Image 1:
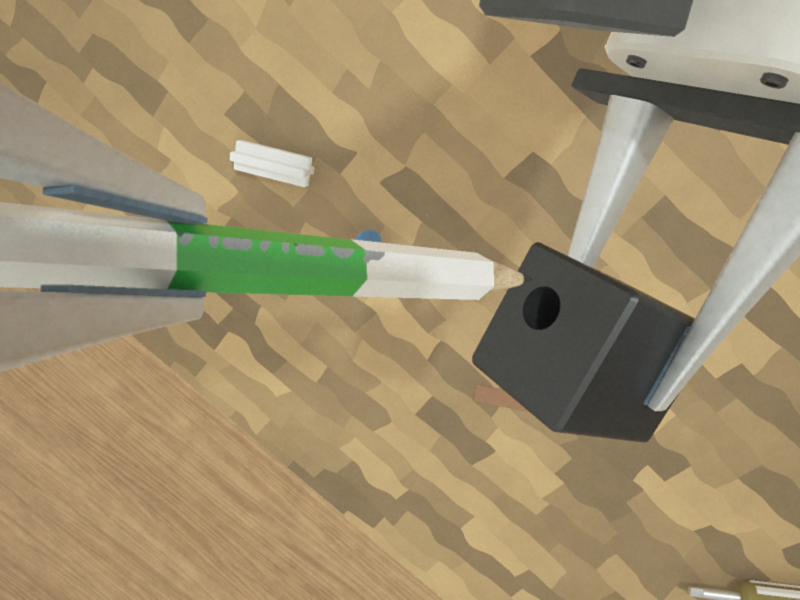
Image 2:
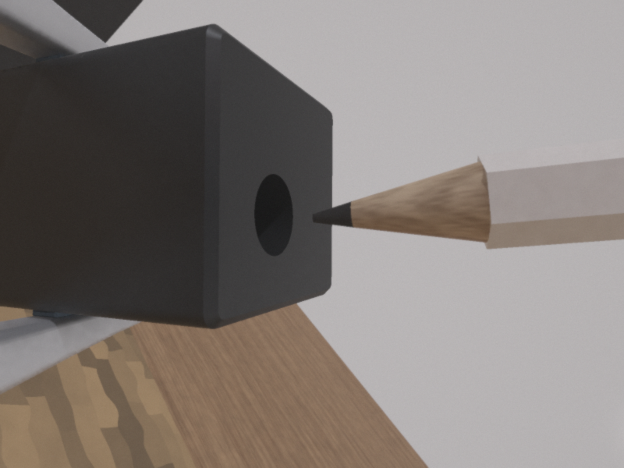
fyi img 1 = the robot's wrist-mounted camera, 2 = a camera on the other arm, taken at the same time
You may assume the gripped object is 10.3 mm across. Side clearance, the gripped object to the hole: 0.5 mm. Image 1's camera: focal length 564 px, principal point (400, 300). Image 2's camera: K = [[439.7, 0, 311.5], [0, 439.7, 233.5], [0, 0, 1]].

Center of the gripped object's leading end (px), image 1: (530, 279)
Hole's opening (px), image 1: (541, 308)
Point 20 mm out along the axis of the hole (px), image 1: (489, 290)
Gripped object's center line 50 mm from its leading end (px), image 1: (364, 268)
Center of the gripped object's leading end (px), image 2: (313, 218)
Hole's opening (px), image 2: (275, 215)
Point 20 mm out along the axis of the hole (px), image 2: (423, 213)
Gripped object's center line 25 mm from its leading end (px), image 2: (542, 196)
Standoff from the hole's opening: 8.0 mm
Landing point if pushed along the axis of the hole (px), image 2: (254, 218)
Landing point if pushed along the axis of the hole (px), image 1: (549, 287)
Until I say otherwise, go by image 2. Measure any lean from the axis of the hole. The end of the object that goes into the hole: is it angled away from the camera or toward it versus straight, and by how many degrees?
Toward the camera, 10.5°
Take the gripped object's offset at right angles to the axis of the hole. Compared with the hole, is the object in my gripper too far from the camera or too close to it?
It's too close to the camera.
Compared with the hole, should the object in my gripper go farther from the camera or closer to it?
It should go farther from the camera.
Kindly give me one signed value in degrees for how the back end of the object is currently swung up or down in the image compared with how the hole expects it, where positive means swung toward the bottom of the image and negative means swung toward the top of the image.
-4.7°
